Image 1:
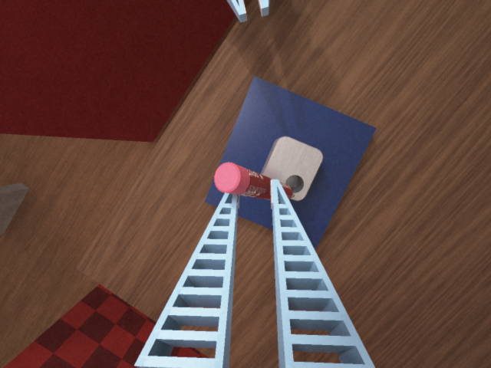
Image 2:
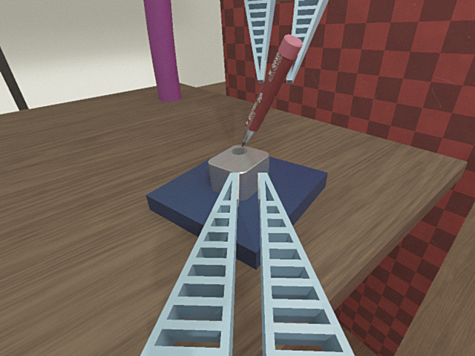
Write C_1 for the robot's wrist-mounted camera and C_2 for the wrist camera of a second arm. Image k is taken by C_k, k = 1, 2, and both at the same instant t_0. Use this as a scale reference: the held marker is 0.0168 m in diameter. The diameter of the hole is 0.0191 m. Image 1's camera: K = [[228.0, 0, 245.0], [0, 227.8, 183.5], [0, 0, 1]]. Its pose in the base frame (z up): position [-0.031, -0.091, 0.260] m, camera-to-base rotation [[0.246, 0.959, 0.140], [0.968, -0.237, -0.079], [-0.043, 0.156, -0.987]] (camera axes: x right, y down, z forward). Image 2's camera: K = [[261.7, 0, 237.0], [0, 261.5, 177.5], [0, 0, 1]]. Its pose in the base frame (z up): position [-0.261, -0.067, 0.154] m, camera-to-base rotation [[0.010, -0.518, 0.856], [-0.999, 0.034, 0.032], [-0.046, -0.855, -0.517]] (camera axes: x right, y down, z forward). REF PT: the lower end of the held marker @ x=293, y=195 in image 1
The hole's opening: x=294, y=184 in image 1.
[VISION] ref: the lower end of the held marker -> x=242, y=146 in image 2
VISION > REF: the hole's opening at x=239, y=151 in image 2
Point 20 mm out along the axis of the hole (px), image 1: x=298, y=187
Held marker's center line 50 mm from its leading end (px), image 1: x=277, y=191
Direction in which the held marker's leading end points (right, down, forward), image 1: [0.46, 0.12, 0.88]
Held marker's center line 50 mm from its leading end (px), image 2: x=257, y=114
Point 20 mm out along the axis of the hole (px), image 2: x=238, y=135
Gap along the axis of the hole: 1 mm
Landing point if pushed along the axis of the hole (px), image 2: x=242, y=146
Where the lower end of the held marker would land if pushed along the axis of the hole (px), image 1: x=293, y=195

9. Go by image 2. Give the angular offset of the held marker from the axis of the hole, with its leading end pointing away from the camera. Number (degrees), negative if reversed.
22.6

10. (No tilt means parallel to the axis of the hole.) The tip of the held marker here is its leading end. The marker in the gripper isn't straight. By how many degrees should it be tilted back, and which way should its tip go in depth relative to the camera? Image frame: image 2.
22.6°, tip toward the camera

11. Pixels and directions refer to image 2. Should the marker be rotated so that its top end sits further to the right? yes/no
no

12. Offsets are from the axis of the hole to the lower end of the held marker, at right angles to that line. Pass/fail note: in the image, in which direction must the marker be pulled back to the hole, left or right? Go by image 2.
Left

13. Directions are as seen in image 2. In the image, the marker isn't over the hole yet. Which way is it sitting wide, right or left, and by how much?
Right, 4 mm

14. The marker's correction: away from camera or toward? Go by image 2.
Toward the camera.

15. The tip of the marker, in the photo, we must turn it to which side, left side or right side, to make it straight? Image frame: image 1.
left

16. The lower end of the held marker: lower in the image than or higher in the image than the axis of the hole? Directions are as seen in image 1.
Lower

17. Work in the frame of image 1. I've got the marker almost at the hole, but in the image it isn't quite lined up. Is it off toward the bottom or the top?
bottom
